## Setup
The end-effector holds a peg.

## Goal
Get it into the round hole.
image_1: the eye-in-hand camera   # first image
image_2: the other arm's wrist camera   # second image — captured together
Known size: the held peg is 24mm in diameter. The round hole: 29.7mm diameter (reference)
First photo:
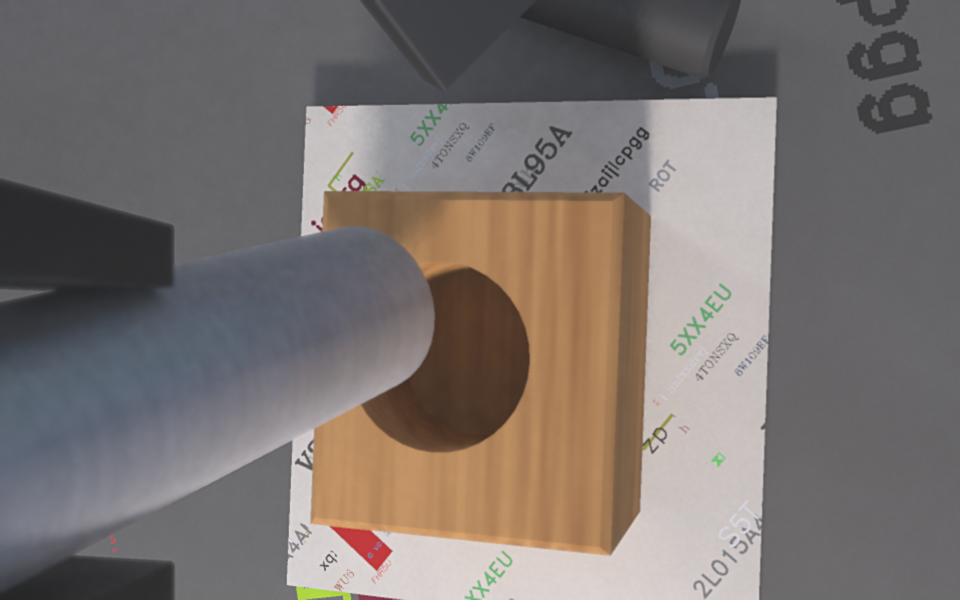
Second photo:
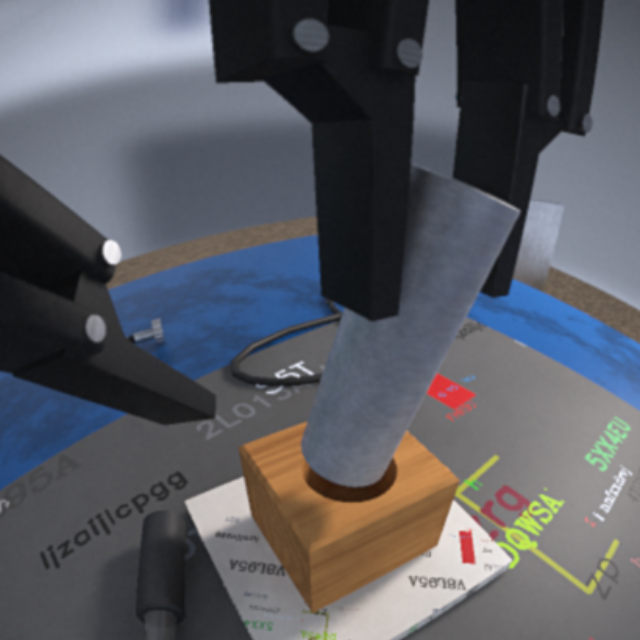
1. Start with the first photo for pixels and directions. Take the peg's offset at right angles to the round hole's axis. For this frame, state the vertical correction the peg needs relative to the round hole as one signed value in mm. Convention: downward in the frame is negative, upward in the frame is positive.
-7.5 mm
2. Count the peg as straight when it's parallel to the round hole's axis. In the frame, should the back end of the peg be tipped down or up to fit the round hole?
up
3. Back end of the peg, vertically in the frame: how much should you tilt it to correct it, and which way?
11°, up
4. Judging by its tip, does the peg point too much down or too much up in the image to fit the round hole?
up
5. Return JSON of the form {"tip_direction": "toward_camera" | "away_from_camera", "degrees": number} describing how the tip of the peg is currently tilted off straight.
{"tip_direction": "toward_camera", "degrees": 10}
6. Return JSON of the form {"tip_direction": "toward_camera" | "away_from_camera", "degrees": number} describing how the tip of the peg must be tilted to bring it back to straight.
{"tip_direction": "away_from_camera", "degrees": 10}
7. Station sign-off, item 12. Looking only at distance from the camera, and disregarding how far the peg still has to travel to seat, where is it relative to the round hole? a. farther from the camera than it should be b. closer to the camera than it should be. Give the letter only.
a
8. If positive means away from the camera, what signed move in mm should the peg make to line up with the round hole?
-6.4 mm
